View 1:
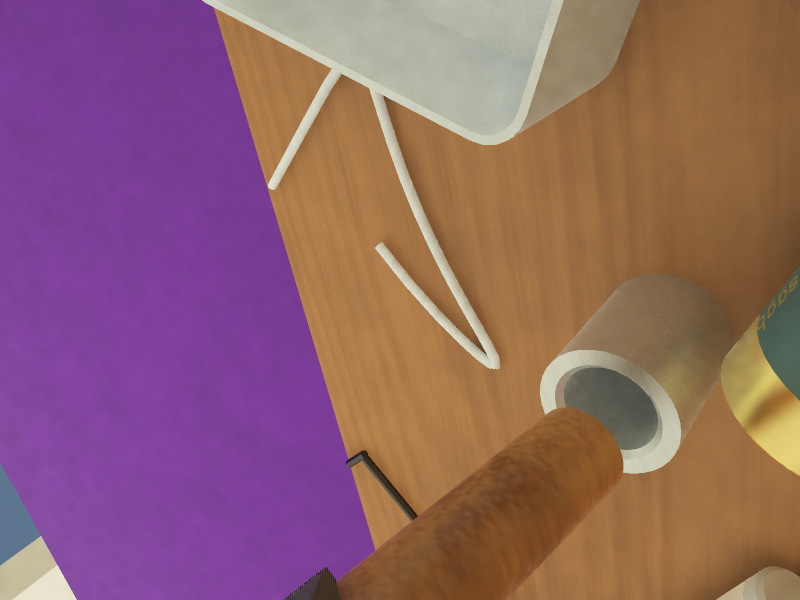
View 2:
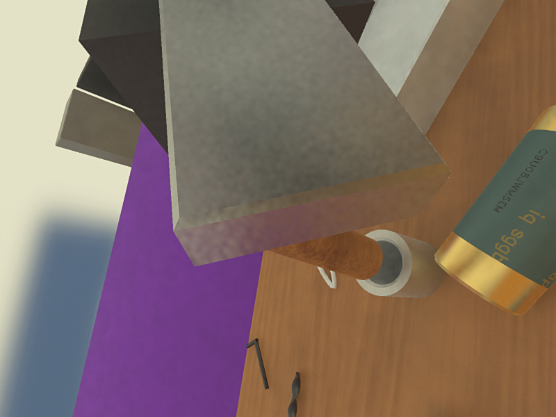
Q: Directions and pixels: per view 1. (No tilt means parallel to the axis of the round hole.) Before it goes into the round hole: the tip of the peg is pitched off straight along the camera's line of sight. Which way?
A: Away from the lens
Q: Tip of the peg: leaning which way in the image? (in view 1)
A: Right
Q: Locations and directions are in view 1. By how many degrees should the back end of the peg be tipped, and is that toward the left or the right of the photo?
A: 7.8°, toward the right.
